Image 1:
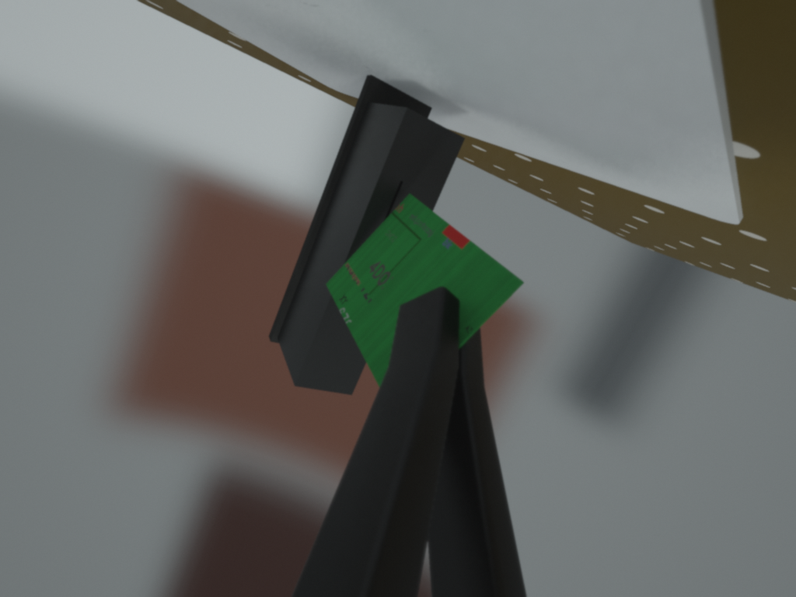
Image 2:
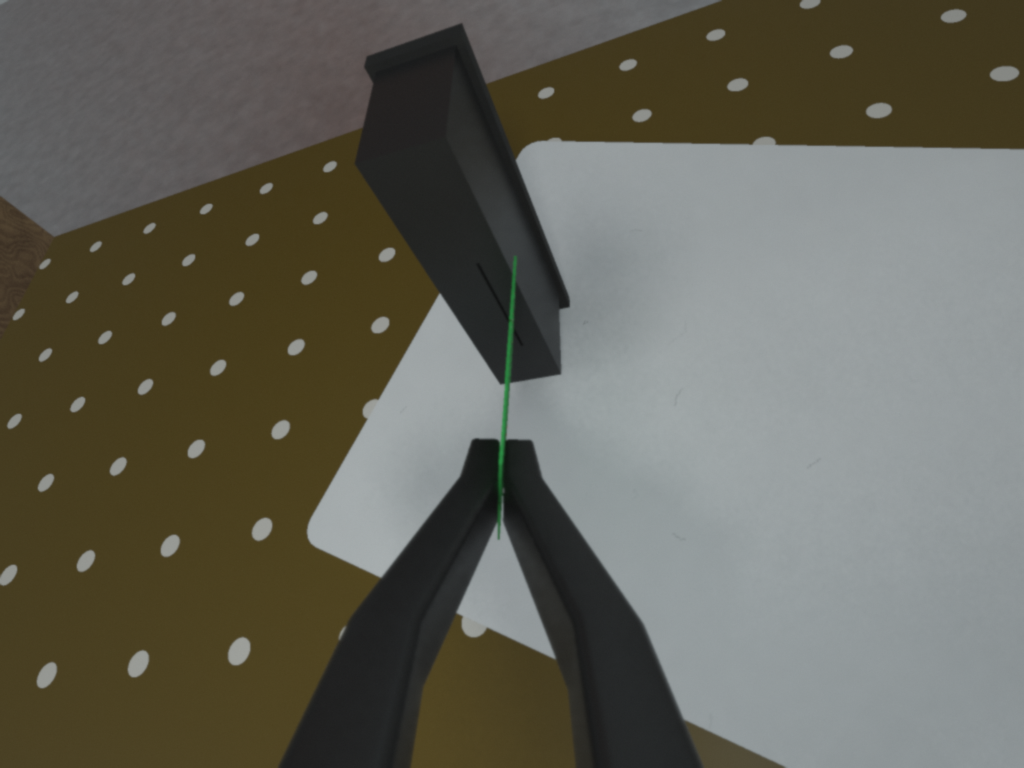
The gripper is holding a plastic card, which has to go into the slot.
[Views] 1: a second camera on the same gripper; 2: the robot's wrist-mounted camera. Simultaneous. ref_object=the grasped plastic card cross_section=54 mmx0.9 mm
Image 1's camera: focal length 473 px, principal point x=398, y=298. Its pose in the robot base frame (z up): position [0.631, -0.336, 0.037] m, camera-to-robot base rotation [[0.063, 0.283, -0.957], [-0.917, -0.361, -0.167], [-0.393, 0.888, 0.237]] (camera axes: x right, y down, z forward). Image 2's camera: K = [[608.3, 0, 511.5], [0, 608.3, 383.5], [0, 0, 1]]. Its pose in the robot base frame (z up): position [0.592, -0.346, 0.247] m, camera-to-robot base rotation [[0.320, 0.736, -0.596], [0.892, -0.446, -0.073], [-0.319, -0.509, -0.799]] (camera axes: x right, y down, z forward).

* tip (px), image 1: x=367, y=239
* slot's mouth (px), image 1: x=377, y=238
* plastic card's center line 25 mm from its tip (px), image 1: x=386, y=263
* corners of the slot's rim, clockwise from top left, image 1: x=399, y=182, x=402, y=183, x=357, y=291, x=354, y=290
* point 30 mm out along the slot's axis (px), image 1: x=404, y=260
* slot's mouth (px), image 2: x=501, y=308
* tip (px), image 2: x=513, y=307
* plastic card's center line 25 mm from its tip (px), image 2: x=509, y=356
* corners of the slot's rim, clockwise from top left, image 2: x=476, y=265, x=480, y=264, x=523, y=344, x=520, y=344
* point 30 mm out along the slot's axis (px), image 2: x=500, y=370
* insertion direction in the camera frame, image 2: [0.01, -0.85, 0.53]
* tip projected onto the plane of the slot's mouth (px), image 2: x=513, y=303
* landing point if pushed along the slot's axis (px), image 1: x=366, y=238
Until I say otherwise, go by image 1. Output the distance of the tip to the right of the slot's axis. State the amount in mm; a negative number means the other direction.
-5.6
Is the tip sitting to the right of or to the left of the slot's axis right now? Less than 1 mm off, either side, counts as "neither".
left
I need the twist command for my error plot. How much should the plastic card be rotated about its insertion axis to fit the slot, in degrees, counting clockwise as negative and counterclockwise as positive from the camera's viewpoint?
20°
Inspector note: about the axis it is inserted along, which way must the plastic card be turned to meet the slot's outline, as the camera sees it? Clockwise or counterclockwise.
counterclockwise
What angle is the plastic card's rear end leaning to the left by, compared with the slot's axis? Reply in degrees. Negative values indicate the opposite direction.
2
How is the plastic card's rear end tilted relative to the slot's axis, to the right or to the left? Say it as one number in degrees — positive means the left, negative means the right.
2
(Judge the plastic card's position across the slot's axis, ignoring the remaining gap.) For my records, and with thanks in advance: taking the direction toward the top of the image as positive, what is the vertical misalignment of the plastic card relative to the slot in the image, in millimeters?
+0.8 mm
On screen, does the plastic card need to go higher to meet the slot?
No
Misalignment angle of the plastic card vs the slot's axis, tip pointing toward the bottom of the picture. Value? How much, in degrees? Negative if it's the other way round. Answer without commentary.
-5
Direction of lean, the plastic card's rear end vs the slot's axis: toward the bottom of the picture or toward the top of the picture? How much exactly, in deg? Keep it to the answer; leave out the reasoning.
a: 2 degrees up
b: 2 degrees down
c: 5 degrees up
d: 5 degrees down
d
